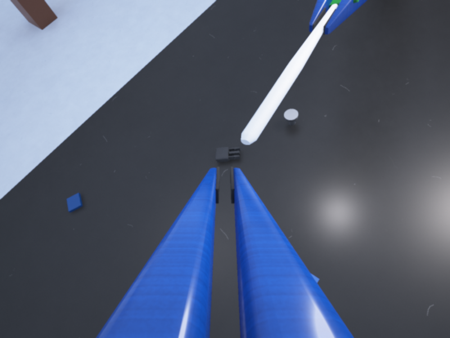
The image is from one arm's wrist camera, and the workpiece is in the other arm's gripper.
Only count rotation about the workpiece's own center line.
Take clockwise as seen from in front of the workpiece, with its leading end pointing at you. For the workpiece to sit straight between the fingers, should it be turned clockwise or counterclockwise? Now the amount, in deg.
21° clockwise
